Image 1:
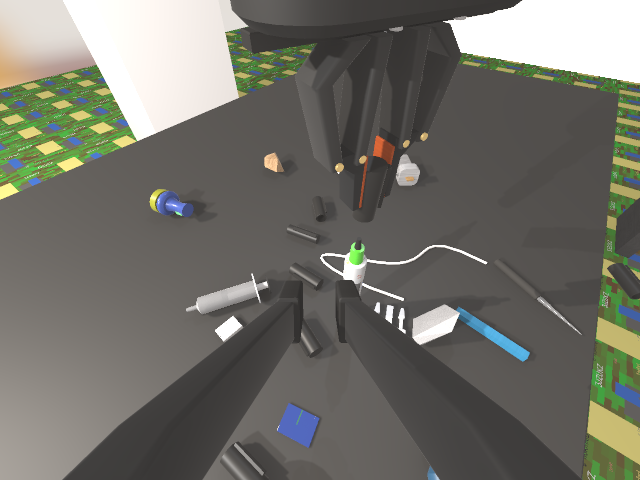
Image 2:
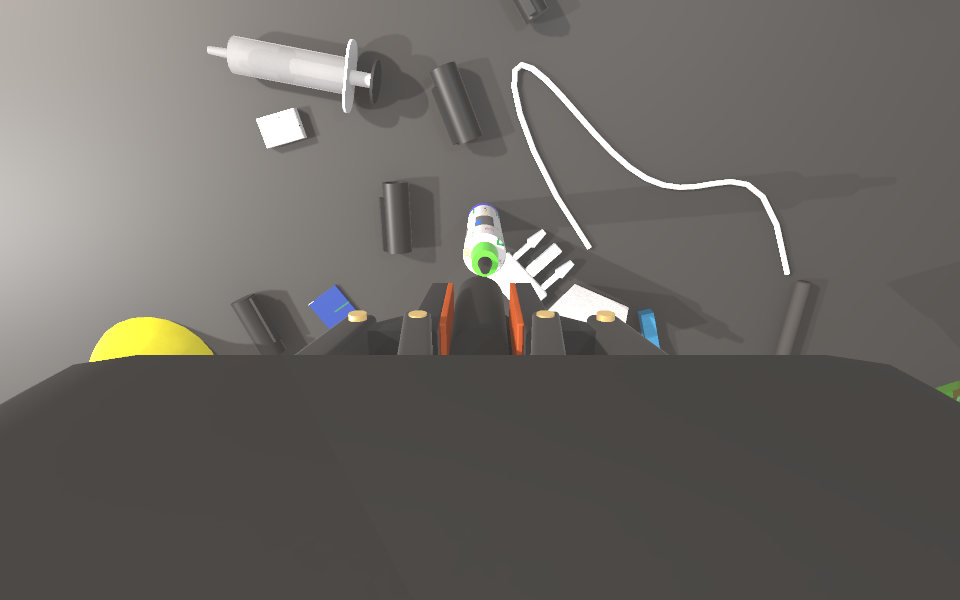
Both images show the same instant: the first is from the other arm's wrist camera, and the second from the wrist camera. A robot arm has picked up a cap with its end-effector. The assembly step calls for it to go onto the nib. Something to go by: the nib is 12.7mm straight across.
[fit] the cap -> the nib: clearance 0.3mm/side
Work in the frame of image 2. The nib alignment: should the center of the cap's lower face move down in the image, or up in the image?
Up
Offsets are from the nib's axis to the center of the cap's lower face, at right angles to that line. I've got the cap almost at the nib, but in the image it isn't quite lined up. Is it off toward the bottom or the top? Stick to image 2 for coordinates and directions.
bottom
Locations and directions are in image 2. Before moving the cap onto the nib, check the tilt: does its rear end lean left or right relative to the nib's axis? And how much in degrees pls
0.0°
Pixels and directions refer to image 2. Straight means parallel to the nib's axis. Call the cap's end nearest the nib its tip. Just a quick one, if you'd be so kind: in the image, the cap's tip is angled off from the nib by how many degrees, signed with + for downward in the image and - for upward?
-3.7°
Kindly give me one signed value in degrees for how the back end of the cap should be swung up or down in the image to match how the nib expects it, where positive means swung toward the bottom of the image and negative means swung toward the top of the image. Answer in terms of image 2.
-3.7°
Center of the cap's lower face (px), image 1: (363, 214)
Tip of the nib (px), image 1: (359, 238)
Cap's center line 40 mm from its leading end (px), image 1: (373, 169)
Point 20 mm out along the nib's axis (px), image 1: (361, 221)
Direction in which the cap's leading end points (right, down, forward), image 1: [-0.03, 0.63, 0.78]
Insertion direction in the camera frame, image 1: [0.00, 0.67, 0.74]
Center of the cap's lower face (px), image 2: (479, 298)
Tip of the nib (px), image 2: (485, 270)
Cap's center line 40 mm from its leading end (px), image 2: (479, 348)
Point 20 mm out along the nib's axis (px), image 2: (485, 283)
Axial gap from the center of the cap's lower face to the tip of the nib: 30.0 mm
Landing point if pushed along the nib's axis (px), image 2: (479, 276)
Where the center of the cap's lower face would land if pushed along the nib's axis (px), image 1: (359, 241)
